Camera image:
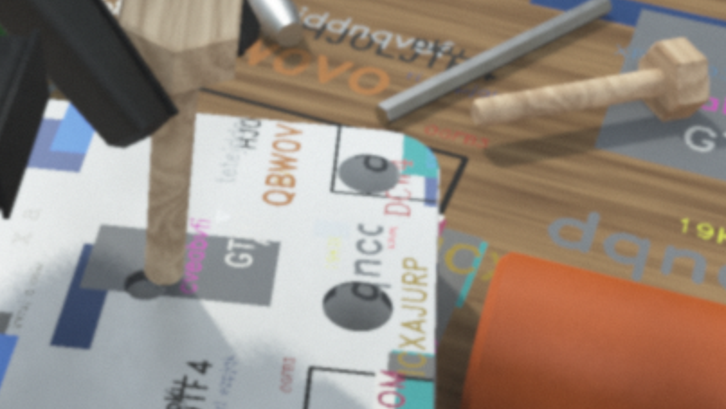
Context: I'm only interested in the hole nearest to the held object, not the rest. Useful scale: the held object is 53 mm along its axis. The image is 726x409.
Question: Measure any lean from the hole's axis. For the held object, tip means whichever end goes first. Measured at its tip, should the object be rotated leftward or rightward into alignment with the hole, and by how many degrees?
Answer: Rightward, 3.6°
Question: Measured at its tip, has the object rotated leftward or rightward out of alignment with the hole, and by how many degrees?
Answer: Leftward, 3.6°
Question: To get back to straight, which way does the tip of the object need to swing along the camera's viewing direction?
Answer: Toward the camera
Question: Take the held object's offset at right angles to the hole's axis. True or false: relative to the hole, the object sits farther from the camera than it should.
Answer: True
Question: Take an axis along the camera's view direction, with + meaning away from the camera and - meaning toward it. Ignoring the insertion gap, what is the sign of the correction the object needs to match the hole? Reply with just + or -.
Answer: -
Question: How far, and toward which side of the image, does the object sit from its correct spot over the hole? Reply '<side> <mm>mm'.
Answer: right 2.9mm
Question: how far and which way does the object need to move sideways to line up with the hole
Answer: 2.9 mm left
